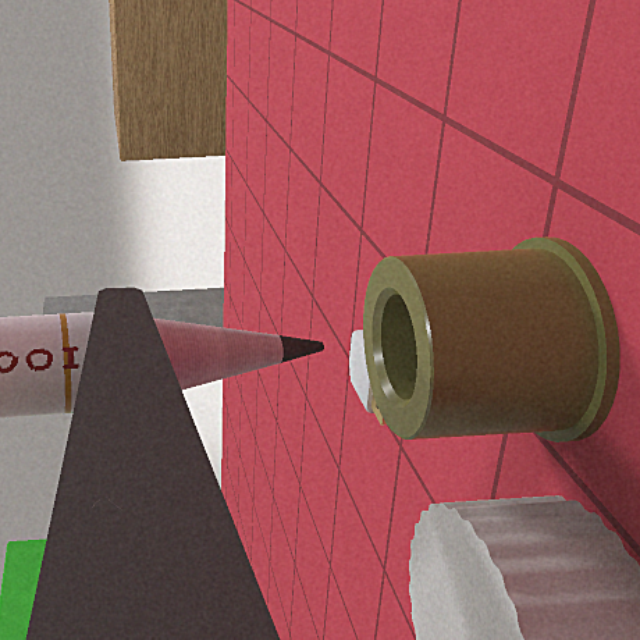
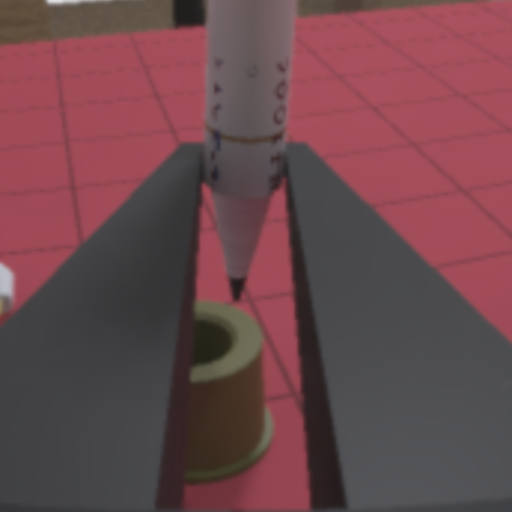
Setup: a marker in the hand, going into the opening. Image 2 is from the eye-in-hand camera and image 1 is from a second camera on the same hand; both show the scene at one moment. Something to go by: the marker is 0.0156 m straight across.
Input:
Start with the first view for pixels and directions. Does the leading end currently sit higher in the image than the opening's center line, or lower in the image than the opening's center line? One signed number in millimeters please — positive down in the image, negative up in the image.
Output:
-0.8
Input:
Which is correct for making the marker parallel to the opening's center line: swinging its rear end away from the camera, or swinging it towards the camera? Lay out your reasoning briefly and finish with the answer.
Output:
If it were straight, the marker would be seen about 75° from end-on
It's seen about 68° from end-on
Its rear end leans 75 - 68 = 7° towards the camera, so its leading end points away from the camera
=> Away
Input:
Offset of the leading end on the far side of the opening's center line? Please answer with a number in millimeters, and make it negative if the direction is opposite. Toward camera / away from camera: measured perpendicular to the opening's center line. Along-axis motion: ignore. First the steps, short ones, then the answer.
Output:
The first view: leading end at [322, 346], opening at [392, 347]
The second view: leading end at [236, 299], opening at [190, 338]
Let g be the gap along the axis, d the offset away from the first view's camera, and s the offset downward in the first view
s ≈ -0.8 mm
In the first view it looks 11.0 mm out along the axis: 0.94 g + 0.34 d = 11.0
In the second view it looks 10.2 mm across the axis (right is positive): -0.64 d - 0.77 s = 10.2
Solving: g = 17.1 mm, d = -15.0 mm
=> -15.0
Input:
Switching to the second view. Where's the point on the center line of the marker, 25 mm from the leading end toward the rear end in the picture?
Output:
[241, 200]
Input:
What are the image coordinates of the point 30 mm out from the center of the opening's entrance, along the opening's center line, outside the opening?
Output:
[182, 226]
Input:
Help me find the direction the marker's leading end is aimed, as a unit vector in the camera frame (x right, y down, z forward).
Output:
[-0.04, 0.93, 0.36]
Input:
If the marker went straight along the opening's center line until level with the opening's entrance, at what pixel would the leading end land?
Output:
[238, 363]
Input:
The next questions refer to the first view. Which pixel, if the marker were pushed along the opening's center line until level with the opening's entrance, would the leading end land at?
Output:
[424, 340]
